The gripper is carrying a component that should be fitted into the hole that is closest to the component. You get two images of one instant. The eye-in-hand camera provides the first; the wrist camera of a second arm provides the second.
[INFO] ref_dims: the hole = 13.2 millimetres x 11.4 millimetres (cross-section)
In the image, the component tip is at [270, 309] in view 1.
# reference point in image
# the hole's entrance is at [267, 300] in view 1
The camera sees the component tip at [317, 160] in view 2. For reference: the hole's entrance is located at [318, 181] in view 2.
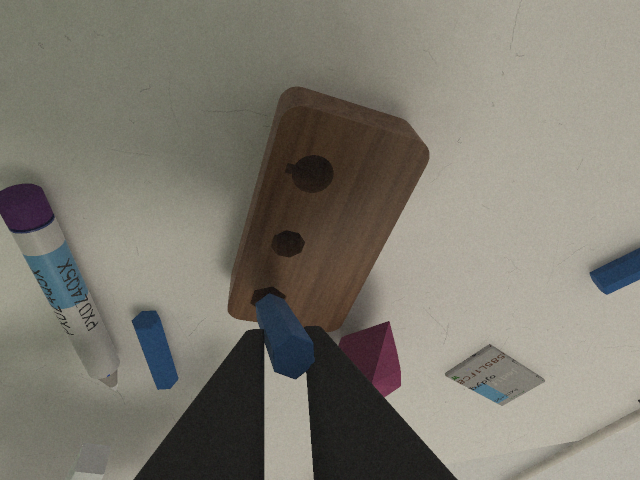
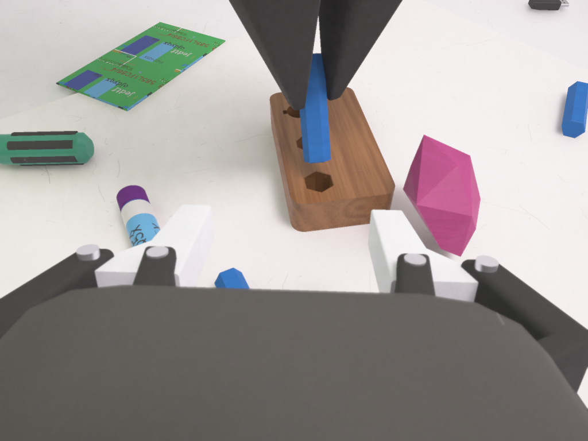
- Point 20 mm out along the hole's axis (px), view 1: [267, 345]
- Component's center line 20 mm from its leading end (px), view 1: [279, 328]
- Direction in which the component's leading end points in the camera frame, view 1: [-0.25, -0.10, 0.96]
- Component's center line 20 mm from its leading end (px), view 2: [313, 111]
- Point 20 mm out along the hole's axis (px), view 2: [320, 143]
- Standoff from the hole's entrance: 8.0 mm
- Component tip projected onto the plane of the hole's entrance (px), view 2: [316, 175]
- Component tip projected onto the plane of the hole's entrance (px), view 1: [270, 292]
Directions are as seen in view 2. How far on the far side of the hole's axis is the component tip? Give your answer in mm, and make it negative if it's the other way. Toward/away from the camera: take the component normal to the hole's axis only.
3.7
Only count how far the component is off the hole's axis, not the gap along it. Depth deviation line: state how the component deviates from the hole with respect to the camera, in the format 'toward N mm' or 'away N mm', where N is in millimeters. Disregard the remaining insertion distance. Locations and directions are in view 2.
away 3.7 mm
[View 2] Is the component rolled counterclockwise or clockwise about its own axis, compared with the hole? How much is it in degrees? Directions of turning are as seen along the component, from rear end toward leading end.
17.0° counterclockwise
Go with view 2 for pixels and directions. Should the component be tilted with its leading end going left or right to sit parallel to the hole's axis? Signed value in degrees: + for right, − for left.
-6.3
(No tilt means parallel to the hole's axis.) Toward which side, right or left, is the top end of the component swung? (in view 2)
left
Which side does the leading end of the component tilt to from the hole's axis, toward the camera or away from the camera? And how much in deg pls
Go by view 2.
30.9° toward
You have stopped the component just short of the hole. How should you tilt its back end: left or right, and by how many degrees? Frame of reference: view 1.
Left, 7.5°
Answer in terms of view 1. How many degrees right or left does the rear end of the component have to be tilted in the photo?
7.5° left.
